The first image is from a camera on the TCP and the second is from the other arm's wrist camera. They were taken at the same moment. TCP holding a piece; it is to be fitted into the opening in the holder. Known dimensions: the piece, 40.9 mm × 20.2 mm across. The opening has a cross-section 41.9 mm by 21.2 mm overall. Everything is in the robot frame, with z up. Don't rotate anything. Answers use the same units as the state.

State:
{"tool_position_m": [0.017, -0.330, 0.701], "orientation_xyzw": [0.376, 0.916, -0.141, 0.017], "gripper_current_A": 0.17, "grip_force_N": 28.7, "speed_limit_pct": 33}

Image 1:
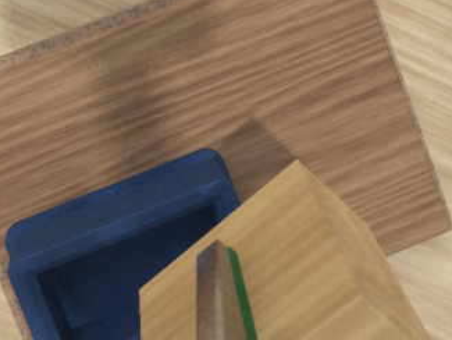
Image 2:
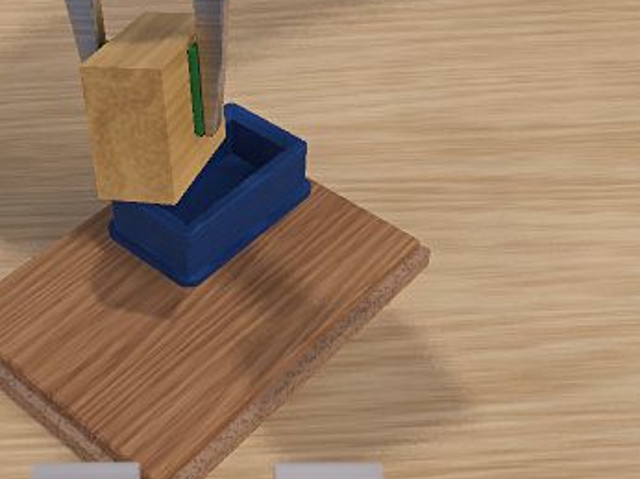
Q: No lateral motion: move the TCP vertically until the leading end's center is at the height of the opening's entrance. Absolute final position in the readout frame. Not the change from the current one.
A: [0.017, -0.330, 0.684]
